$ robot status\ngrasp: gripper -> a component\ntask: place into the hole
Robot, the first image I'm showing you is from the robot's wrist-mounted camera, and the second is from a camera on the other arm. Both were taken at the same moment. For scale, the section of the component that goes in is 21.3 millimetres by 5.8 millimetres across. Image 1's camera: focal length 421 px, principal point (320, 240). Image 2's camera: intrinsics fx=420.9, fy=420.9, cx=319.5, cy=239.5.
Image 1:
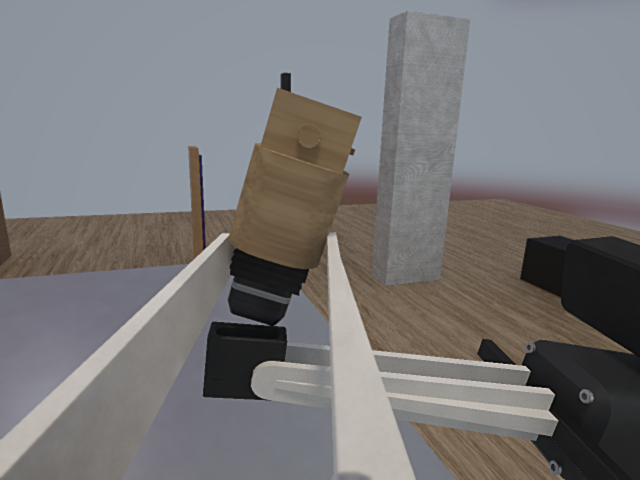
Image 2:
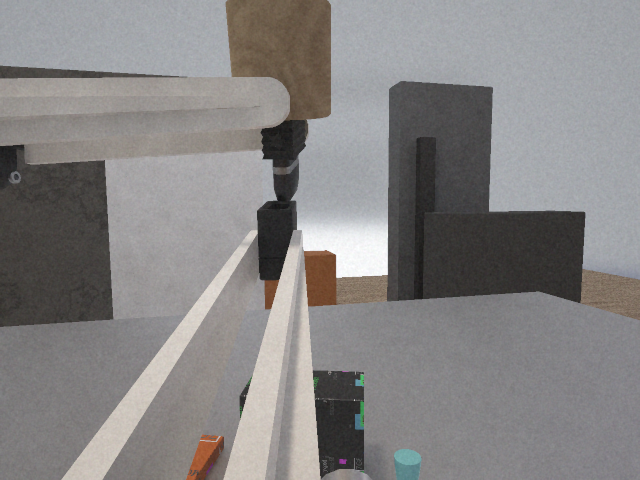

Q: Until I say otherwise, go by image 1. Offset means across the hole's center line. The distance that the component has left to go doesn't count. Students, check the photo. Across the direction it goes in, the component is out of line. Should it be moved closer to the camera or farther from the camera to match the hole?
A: Closer
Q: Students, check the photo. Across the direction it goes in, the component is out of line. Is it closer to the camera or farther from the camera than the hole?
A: Farther
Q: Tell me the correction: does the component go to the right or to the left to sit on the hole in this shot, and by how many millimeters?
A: To the left, 1.1 millimeters
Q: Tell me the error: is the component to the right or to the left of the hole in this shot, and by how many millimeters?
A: To the right, 1.1 millimeters
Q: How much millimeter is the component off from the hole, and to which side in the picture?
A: 1.1 mm to the right
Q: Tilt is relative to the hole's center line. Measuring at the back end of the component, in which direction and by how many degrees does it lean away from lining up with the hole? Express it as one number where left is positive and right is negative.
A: -10°
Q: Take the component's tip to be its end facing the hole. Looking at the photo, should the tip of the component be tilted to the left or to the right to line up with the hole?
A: To the right.
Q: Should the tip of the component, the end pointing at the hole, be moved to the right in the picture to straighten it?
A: Yes
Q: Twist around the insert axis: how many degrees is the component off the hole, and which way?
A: 7°, clockwise
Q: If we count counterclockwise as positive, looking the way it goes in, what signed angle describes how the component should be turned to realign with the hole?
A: 7°
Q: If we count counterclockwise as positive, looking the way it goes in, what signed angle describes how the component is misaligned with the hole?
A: -7°
